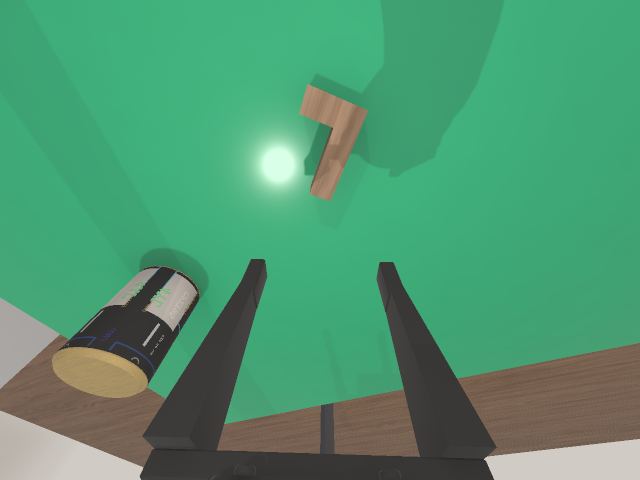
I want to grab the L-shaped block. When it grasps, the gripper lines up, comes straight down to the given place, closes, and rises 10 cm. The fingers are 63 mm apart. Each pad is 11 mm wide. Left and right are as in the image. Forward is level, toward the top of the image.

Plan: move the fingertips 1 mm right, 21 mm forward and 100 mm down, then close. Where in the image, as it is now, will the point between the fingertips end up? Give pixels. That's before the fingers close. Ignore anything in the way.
[324, 178]

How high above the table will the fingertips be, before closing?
8 mm

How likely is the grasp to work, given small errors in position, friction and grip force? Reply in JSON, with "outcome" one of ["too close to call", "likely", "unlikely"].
{"outcome": "likely"}

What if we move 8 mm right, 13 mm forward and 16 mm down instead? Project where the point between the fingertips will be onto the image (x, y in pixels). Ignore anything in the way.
[336, 235]

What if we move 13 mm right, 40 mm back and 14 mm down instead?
[340, 301]
